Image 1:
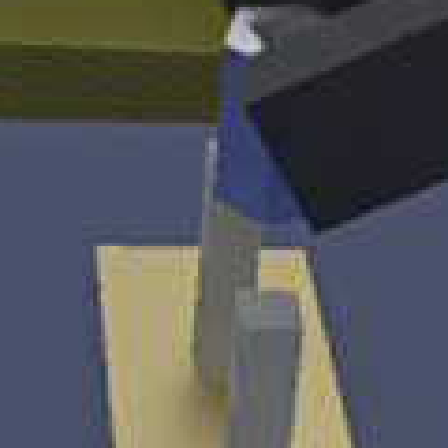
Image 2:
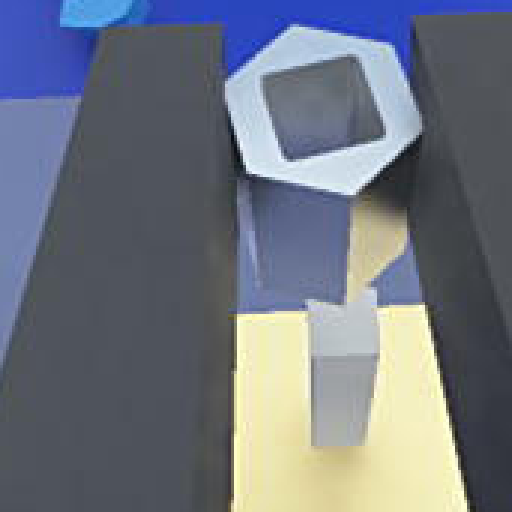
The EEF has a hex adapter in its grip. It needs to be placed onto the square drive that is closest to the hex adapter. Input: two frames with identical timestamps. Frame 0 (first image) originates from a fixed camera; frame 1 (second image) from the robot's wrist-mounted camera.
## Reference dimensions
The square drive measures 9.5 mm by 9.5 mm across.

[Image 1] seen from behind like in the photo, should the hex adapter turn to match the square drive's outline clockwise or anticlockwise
clockwise
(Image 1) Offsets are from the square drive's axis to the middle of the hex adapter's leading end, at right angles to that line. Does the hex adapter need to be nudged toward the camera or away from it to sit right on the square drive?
Away from it
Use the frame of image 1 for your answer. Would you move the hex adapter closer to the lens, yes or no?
No
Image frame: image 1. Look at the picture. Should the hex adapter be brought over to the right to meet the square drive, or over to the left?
right
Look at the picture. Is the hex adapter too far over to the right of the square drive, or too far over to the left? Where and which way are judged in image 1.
left
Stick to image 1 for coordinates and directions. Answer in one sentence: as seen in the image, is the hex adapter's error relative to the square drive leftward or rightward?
Its error is leftward.
